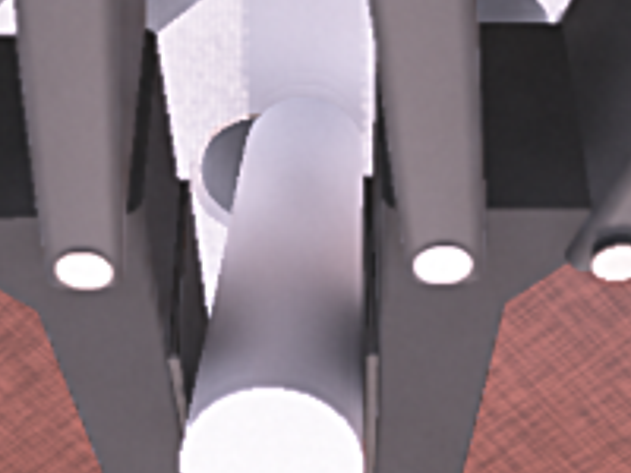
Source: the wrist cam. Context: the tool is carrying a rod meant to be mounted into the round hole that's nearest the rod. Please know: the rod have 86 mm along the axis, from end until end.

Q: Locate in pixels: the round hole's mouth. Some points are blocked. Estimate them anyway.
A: (258, 175)
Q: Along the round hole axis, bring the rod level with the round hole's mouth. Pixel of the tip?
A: (305, 143)
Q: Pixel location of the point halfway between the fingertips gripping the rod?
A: (284, 409)
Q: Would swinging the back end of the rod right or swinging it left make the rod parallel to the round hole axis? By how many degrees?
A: 1 deg right
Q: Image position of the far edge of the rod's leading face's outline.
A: (299, 206)
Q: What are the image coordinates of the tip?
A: (304, 153)
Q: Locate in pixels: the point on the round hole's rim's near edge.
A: (261, 123)
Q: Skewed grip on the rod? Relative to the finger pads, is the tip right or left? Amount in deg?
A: 1 deg right
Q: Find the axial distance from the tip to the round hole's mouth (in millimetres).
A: 3.1
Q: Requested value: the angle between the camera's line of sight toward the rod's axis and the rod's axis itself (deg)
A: 21
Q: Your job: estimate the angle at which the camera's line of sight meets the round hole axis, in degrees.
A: 28
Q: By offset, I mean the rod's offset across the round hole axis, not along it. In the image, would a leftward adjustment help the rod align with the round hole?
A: Yes
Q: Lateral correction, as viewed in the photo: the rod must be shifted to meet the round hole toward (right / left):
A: Left
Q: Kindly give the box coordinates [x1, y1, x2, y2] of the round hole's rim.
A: [200, 123, 316, 225]
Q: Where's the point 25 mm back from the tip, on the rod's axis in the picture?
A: (297, 218)
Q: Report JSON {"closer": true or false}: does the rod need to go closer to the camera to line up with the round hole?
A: {"closer": false}
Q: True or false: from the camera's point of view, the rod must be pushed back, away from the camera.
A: True
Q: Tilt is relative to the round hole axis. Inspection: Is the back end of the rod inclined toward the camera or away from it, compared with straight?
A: The back end is inclined 6° toward the camera.
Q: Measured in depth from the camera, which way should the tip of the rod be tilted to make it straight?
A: Toward the camera
